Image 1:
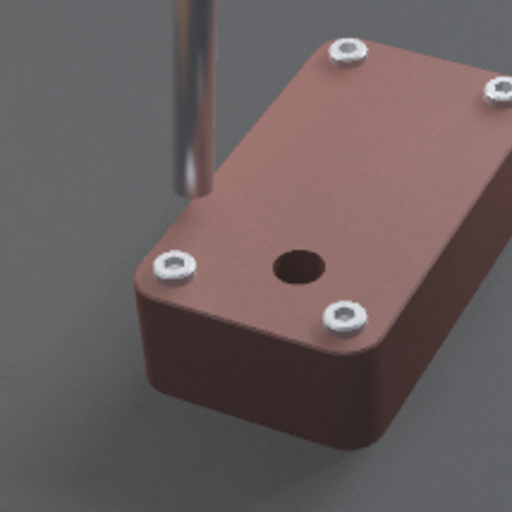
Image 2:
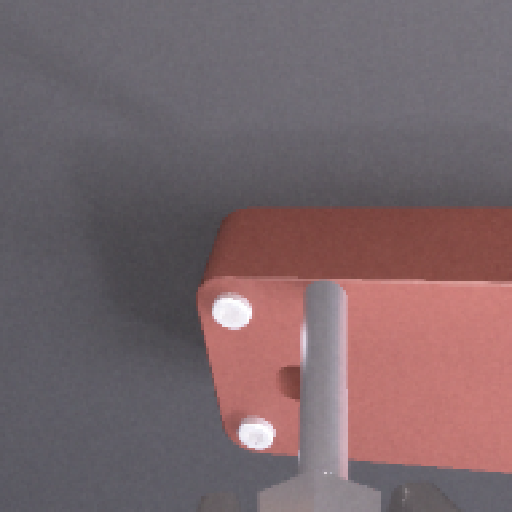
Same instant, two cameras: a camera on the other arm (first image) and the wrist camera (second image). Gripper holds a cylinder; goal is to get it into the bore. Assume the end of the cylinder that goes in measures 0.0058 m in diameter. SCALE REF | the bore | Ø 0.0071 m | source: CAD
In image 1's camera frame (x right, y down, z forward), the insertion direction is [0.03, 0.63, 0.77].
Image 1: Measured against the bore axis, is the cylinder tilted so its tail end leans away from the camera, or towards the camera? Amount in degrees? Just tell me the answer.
5° away
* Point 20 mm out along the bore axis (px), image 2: (275, 485)
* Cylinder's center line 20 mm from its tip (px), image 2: (323, 404)
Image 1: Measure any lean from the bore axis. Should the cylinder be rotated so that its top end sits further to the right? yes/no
no
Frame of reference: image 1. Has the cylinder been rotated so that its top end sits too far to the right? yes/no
yes
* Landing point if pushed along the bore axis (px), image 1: (193, 202)
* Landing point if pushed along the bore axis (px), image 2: (327, 284)
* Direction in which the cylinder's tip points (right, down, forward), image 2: [0.20, -0.59, 0.78]
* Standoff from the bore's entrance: 2.6 mm
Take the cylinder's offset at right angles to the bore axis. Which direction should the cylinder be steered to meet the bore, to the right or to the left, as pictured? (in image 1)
It should be steered to the right.
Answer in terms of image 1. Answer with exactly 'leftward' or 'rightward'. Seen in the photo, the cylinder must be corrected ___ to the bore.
rightward
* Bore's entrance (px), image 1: (299, 267)
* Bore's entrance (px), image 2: (298, 383)
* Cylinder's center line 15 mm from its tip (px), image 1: (193, 85)
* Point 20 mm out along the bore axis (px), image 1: (292, 139)
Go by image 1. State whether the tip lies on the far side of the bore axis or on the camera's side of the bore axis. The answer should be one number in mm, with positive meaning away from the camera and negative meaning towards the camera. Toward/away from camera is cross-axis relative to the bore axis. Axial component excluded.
15.3
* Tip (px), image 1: (192, 186)
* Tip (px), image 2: (324, 296)
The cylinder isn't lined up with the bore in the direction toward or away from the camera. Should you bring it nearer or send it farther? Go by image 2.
Farther
